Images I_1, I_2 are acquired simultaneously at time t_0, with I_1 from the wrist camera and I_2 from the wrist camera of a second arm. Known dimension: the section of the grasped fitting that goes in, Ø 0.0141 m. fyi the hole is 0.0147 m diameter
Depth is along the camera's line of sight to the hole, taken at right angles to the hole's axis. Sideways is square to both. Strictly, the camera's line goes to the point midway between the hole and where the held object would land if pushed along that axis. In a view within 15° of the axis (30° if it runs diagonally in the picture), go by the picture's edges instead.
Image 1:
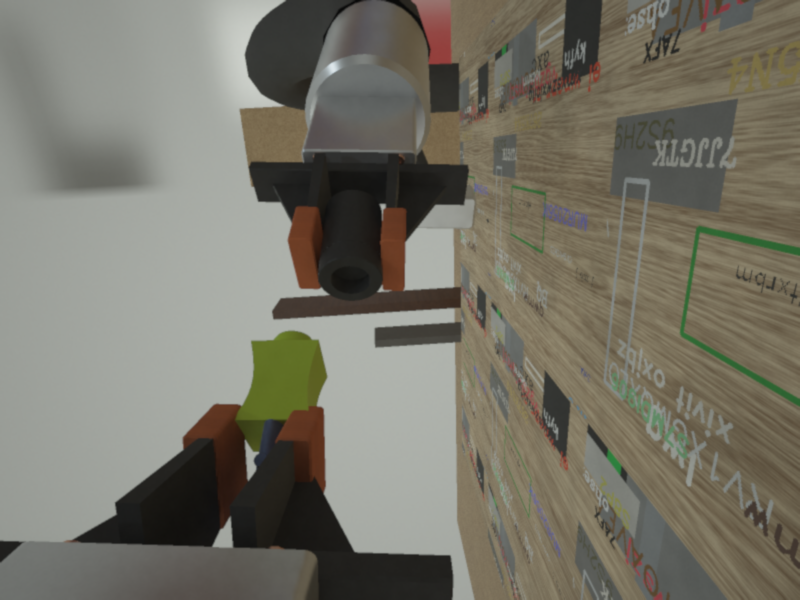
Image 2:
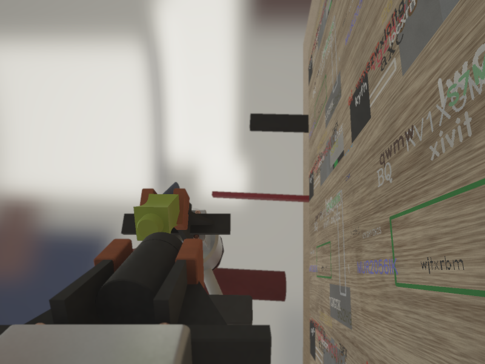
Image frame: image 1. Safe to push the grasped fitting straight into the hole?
No. Shift the grasped fitting 17 mm right and 4 mm towards the camera. Then guide it straight in.
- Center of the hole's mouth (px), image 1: (350, 280)
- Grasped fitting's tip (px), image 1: (294, 341)
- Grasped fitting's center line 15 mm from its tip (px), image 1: (288, 381)
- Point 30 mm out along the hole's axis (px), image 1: (347, 348)
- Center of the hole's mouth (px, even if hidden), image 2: (163, 254)
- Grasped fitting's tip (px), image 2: (147, 229)
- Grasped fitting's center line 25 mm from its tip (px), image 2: (161, 213)
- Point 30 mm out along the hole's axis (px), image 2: (180, 229)
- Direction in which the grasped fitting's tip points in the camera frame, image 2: [-0.04, 0.27, -0.96]
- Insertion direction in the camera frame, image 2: [-0.06, 0.26, -0.96]
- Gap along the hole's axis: 26 mm
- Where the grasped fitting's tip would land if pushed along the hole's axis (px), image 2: (127, 250)
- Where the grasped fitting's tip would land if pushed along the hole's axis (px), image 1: (302, 283)
